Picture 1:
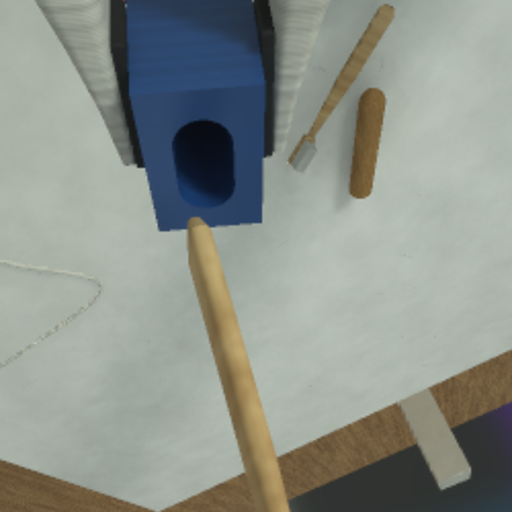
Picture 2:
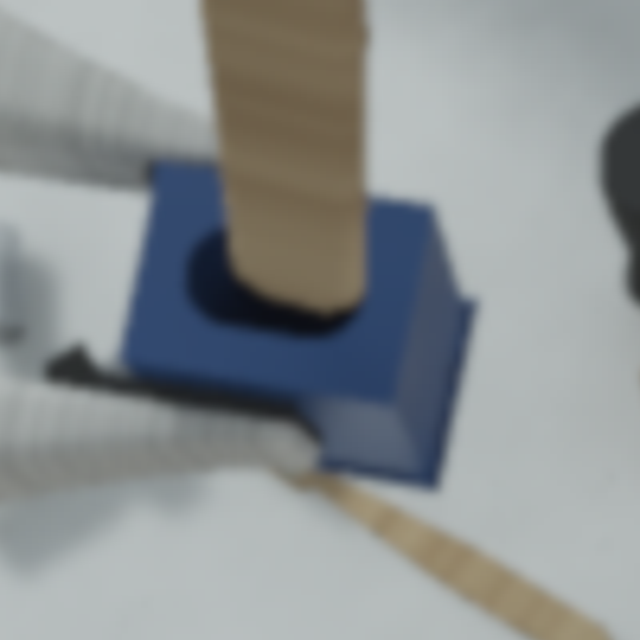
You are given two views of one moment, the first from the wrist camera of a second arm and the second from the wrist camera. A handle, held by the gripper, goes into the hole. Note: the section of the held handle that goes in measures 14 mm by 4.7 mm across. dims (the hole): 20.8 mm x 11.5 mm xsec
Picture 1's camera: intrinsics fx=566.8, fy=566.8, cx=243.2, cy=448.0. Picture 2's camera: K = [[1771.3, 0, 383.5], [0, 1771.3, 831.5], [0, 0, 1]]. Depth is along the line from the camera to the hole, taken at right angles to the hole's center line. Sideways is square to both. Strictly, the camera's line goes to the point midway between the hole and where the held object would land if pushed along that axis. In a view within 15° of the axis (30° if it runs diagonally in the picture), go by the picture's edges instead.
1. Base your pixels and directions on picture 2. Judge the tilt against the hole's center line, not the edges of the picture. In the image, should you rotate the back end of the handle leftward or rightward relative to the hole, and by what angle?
Leftward, 12°
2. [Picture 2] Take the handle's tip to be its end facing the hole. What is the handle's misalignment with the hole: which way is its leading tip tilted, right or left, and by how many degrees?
Left, 12 degrees
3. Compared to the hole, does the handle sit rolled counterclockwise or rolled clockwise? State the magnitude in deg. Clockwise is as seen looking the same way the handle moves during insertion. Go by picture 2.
Clockwise, 4°
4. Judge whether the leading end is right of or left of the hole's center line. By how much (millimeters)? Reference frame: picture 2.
Right, 2.0 mm
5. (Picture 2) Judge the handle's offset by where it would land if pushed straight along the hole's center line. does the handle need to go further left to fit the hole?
yes
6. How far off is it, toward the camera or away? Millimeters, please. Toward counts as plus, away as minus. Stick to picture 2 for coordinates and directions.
+6.2 mm
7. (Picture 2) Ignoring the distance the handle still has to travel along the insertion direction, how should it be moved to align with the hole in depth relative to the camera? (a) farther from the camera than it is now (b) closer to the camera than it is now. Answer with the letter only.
a
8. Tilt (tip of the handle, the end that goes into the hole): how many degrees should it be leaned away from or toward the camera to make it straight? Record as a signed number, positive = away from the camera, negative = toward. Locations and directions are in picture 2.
2°
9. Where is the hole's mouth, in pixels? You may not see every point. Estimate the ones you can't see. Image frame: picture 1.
(205, 167)
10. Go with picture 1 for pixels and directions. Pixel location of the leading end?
(194, 230)
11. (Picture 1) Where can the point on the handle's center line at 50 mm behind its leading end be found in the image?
(261, 470)
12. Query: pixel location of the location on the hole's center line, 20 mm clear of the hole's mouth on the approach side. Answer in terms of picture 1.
(212, 250)
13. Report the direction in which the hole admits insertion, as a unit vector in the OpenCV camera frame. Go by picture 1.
[-0.10, -0.93, 0.35]
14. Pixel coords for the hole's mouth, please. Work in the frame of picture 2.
(274, 282)
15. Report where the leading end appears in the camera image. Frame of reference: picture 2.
(300, 290)
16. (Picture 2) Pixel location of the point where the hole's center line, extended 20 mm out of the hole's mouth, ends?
(234, 218)
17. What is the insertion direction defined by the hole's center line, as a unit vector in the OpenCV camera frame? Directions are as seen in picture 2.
[0.14, 0.02, 0.99]
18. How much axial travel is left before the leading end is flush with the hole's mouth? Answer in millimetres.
9.9 mm
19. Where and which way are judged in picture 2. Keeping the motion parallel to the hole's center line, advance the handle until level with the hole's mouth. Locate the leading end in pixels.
(316, 318)
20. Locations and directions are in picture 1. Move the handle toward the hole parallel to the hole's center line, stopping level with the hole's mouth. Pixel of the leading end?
(191, 191)
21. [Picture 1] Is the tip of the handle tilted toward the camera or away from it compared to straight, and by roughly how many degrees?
Toward the camera, 7°
